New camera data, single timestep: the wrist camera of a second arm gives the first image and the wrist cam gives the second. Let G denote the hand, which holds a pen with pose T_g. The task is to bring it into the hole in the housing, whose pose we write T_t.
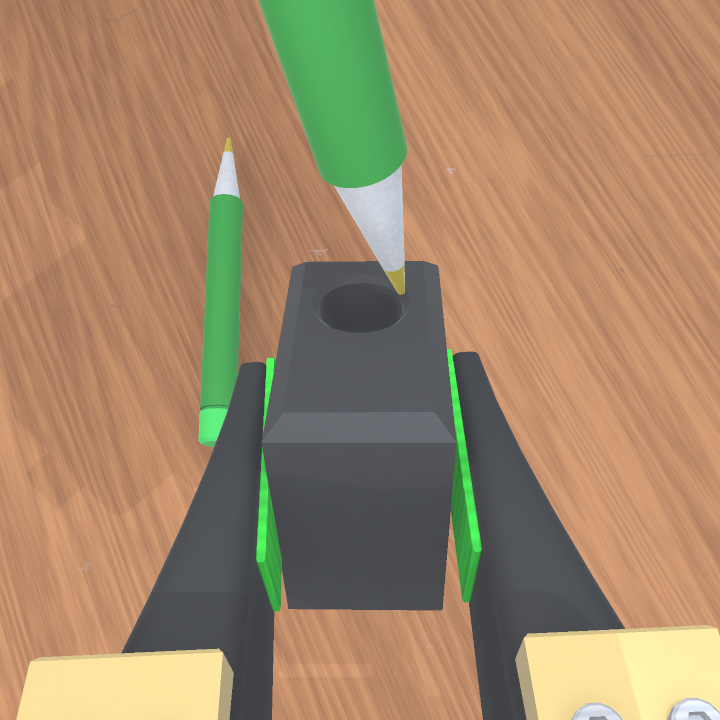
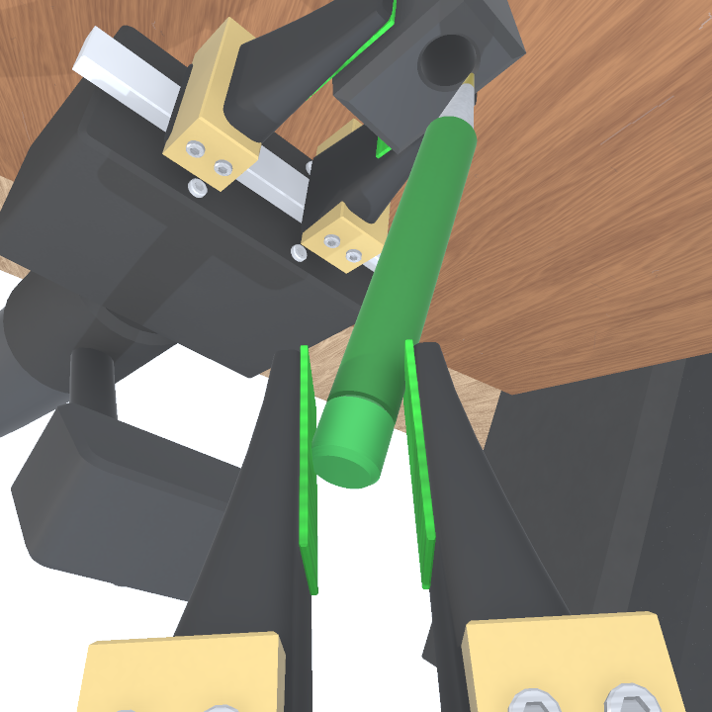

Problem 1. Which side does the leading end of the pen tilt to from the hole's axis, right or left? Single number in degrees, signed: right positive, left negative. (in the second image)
17
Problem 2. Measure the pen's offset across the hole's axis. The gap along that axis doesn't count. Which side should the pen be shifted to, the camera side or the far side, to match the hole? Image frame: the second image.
The camera side, 4 mm.
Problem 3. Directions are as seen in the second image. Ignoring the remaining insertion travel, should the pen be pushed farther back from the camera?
No.
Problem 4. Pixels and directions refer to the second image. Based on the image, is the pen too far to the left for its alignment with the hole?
No
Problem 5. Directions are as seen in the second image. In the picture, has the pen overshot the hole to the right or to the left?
It has overshot to the right.
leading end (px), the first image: (401, 291)
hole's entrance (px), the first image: (360, 302)
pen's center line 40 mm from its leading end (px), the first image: (322, 17)
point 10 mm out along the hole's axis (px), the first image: (358, 237)
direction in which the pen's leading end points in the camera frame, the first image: [0.23, 0.58, 0.78]
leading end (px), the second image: (471, 75)
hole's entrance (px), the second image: (448, 63)
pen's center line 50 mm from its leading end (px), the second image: (421, 228)
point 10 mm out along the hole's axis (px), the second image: (454, 89)
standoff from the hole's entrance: 0 mm
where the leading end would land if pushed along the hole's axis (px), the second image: (471, 74)
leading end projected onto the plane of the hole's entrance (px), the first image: (401, 293)
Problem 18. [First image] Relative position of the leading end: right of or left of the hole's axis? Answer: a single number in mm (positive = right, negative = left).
5
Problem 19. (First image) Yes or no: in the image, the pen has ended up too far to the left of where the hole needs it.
No
